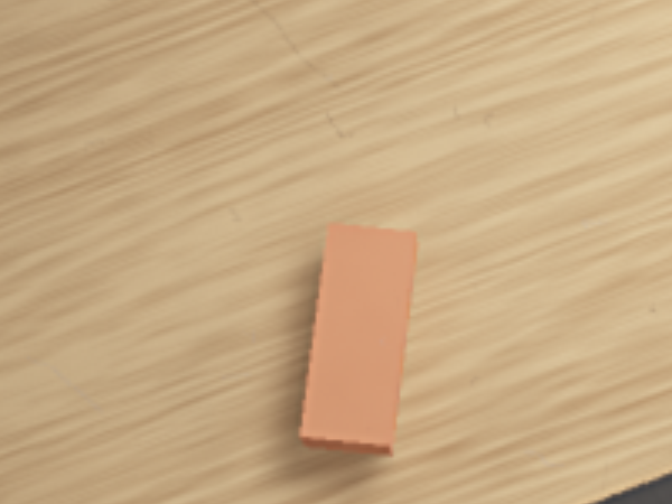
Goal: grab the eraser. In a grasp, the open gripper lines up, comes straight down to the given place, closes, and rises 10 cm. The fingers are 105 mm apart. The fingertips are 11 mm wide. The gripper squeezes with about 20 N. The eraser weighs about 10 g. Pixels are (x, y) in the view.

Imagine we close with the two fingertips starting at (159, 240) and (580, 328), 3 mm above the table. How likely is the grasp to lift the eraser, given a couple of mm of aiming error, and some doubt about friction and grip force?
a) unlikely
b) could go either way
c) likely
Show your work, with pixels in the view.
Way in: clear.
The fingers overlap it by 9 mm from their tips.
Width at the pads: 22 mm
Once gripped, the pads press on it about 5° from head-on.
Weight: about 10 g
Center of mass: (360, 339), 15 mm horizontally from the middle of where it's gripped
The pads can hold that.
Answer: c
